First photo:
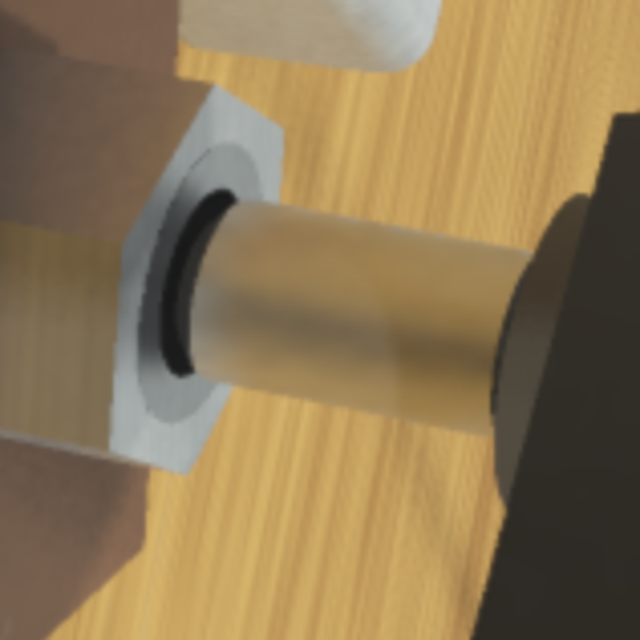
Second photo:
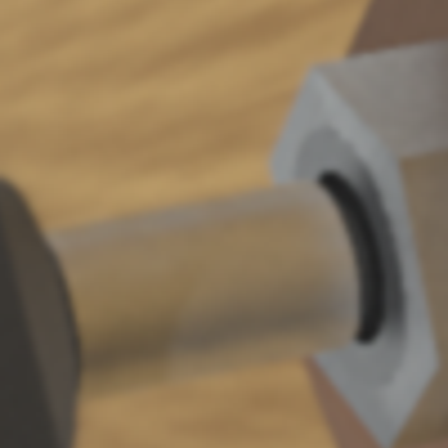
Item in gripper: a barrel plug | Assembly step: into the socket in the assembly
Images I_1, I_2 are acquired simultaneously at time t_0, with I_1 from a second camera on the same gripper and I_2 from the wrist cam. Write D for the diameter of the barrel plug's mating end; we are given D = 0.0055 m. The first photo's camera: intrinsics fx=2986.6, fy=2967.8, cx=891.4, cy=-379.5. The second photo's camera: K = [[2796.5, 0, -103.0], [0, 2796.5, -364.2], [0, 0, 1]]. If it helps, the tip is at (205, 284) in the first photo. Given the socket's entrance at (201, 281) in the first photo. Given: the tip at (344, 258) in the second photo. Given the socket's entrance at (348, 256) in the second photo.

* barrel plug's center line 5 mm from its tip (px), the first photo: (360, 314)
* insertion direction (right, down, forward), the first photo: [-0.97, -0.13, 0.21]
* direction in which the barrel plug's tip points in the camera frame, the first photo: [-0.97, -0.14, 0.20]
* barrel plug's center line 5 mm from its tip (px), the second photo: (202, 287)
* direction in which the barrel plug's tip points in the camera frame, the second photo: [0.96, -0.13, 0.27]
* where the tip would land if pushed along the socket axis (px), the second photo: (349, 257)
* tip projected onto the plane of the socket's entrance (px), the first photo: (200, 283)
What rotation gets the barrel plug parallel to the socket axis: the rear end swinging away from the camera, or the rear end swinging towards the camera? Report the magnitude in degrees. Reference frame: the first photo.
0 degrees
